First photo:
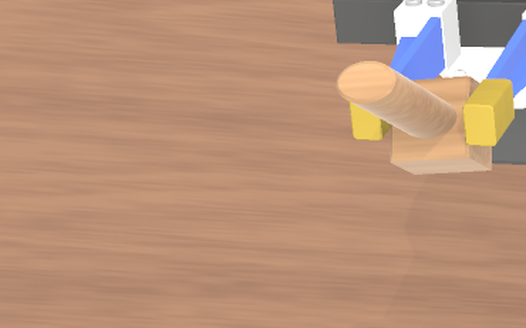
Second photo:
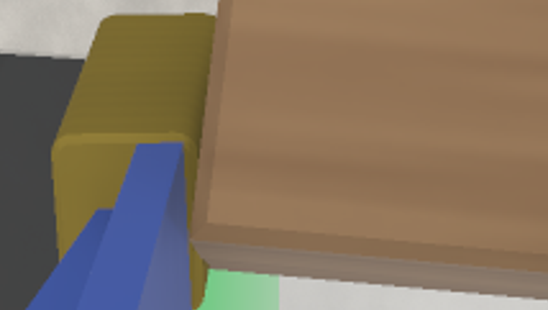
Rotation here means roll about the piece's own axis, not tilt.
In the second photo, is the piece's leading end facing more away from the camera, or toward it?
Away
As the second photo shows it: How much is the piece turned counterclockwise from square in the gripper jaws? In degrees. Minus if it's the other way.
-6
